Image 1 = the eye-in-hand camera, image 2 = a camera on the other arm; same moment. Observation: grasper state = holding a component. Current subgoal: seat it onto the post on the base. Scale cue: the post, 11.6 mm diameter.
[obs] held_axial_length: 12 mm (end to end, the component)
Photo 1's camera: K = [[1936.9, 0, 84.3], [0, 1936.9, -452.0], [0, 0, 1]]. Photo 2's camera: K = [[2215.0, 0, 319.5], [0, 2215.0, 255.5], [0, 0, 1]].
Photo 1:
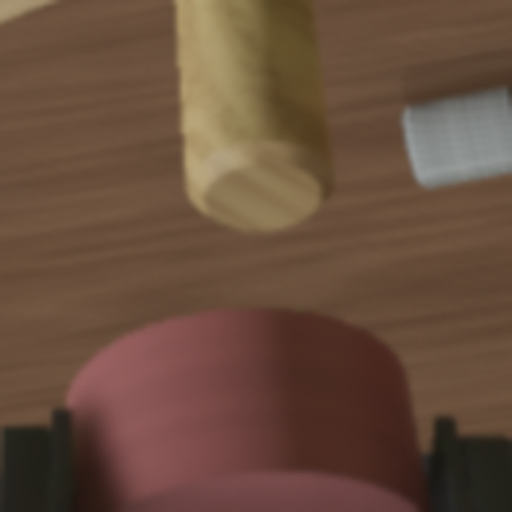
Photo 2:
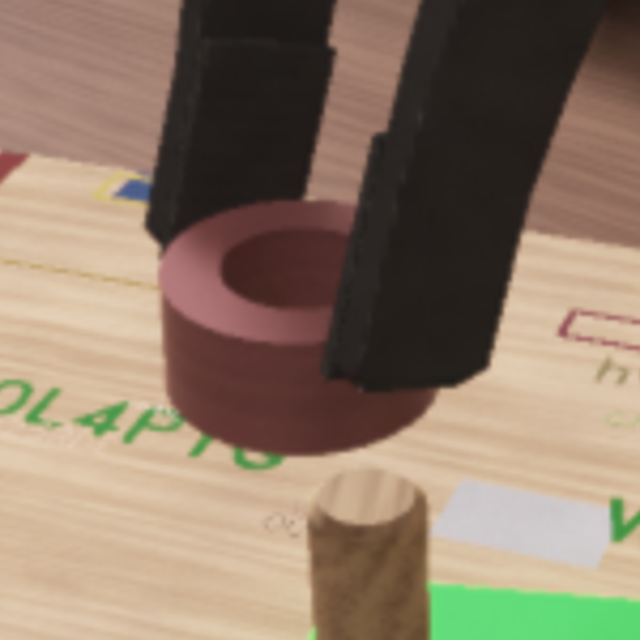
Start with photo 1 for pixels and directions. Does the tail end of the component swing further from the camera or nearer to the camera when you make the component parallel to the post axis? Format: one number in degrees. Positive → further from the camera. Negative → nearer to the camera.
1
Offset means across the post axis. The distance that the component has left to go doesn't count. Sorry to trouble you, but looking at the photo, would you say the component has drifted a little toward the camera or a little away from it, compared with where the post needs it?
away
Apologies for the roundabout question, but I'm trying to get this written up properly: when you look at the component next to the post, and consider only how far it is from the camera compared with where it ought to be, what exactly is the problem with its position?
It's too far from the camera
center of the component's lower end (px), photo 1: (237, 397)
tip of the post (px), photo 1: (262, 197)
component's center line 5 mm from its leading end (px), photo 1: (244, 463)
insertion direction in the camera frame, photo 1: [-0.01, -0.63, 0.78]
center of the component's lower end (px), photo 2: (303, 378)
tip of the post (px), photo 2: (366, 495)
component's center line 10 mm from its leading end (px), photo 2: (300, 285)
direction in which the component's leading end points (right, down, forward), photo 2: [0.02, 0.87, 0.50]
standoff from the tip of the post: 13.6 mm
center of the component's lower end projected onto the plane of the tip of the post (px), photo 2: (309, 500)
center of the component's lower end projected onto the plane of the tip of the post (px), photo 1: (224, 231)
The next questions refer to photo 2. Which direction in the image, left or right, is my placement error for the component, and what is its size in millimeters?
Left, 5.4 mm
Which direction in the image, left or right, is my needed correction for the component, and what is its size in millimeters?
Right, 5.4 mm
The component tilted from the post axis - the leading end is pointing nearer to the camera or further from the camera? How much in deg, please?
1° further
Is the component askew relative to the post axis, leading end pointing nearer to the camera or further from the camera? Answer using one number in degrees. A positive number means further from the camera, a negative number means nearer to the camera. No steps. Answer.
1
